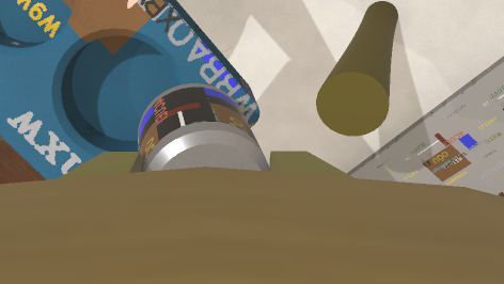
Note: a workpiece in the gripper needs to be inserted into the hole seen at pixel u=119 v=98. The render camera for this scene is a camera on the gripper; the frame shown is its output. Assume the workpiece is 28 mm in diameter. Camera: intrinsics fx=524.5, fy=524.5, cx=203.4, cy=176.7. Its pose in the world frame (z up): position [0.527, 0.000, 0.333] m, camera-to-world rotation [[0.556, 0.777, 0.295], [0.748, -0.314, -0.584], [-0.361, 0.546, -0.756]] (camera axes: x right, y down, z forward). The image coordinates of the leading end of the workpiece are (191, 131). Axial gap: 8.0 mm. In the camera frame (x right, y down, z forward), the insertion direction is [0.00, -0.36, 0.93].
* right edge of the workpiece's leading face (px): (236, 128)
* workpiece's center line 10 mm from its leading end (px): (196, 149)
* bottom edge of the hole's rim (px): (123, 155)
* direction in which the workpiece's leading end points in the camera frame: [-0.14, -0.50, 0.85]
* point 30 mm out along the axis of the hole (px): (98, 128)
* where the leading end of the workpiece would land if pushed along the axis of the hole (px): (192, 123)
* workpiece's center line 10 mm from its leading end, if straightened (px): (190, 143)
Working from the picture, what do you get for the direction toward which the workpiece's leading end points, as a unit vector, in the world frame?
[-0.22, -0.45, -0.87]
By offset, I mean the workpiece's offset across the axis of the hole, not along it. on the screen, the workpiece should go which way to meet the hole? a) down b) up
b
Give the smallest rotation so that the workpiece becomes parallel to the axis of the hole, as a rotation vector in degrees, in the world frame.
[2, -11, 5]
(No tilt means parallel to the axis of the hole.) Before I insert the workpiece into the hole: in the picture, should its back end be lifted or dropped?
Lifted
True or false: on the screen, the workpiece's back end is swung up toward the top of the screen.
False
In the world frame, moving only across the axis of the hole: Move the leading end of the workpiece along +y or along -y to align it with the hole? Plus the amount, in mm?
-y, 11.1 mm
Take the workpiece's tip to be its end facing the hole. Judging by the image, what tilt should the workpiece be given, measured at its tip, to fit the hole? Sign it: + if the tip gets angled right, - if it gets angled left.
8°
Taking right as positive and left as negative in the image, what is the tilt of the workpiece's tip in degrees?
-8°
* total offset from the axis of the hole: 20.7 mm
